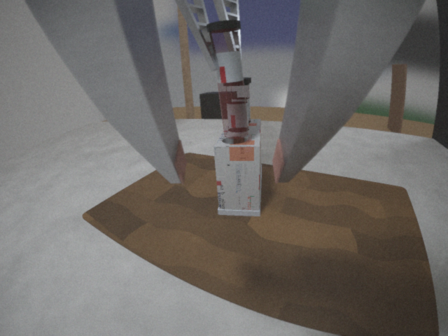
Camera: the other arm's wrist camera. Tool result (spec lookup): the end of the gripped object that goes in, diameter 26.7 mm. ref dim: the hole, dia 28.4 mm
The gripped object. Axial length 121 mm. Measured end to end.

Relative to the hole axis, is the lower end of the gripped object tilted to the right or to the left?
right
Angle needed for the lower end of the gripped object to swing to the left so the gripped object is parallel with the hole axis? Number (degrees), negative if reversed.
+3.1
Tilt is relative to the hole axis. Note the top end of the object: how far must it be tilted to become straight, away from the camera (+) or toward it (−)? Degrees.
3.7°
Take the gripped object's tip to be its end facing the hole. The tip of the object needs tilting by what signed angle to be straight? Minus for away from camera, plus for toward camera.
+3.7°
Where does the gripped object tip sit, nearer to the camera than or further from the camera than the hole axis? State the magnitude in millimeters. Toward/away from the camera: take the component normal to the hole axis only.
Can't tell exactly from this view: probably between 19.0 mm nearer and 3.0 mm nearer. I'd look again from closer, or from another side.
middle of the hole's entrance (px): [234, 140]
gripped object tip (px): [236, 135]
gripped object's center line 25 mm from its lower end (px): [234, 113]
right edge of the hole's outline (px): [246, 139]
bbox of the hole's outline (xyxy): [221, 136, 246, 144]
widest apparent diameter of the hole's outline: 25 px
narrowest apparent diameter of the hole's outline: 8 px
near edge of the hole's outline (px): [234, 144]
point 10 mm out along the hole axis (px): [233, 131]
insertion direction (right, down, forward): [0.06, 0.91, 0.41]
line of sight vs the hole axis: 72.6°
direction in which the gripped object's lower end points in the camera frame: [0.12, 0.88, 0.47]
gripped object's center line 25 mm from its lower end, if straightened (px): [235, 112]
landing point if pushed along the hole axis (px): [236, 141]
